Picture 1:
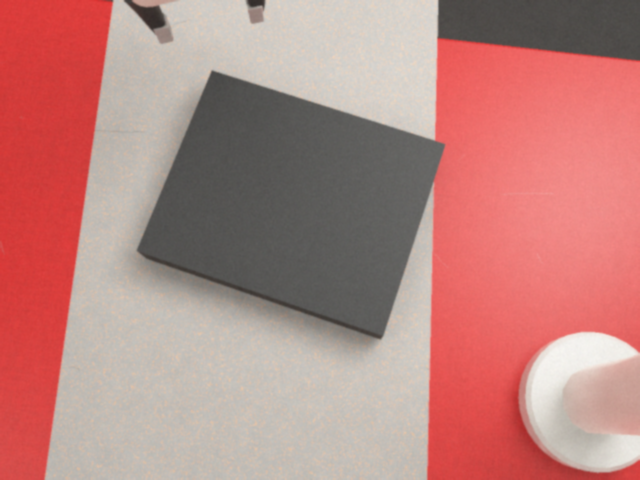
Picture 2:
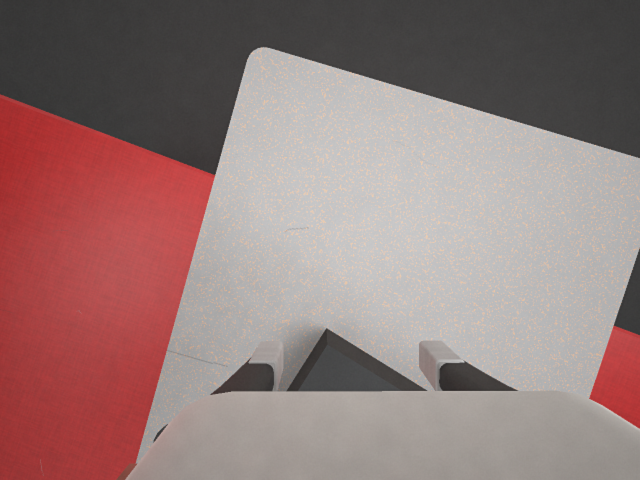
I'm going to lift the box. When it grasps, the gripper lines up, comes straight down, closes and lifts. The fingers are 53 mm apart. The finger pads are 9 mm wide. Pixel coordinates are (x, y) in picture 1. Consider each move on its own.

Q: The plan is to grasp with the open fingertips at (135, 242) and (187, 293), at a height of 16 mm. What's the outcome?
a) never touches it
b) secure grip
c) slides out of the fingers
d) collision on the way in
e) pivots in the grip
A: c

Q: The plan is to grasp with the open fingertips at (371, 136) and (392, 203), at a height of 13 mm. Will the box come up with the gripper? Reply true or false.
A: false
